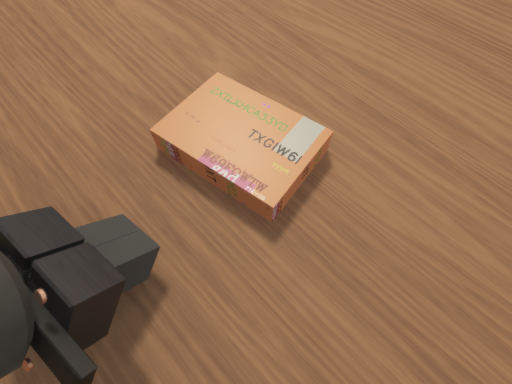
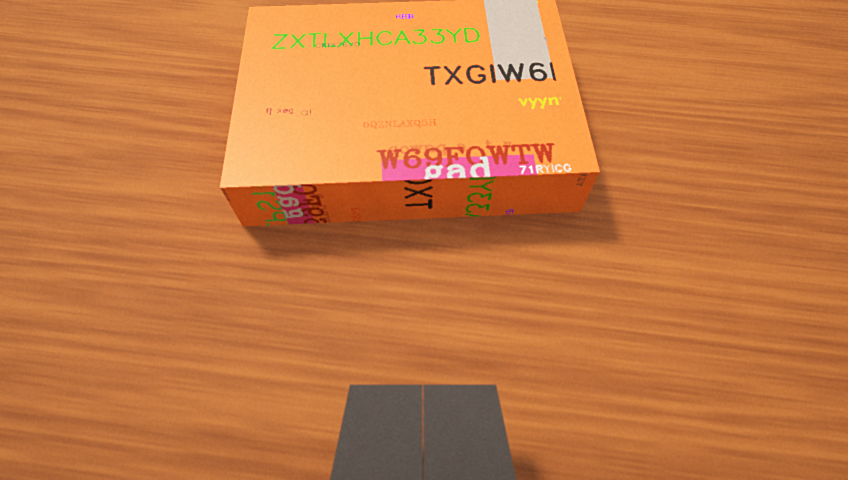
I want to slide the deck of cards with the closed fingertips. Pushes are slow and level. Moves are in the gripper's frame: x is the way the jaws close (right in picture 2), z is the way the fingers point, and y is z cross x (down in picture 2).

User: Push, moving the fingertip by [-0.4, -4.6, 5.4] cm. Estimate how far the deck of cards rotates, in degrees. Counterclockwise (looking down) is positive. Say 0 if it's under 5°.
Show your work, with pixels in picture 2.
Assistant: The push goes from [423, 426] to [408, 148].
In picture 2, it goes mostly up.
The center of mass is at [407, 104]. Projected to the push's height, it's at [407, 99].
The push's line passes through the center of mass.
Pushing up, through the center of mass, slides it with almost no turn.
Answer: 0

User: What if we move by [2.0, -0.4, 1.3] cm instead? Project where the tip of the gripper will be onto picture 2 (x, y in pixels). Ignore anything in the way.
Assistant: [512, 368]

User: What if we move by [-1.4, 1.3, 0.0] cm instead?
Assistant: [357, 477]

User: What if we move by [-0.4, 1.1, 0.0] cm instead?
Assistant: [404, 467]
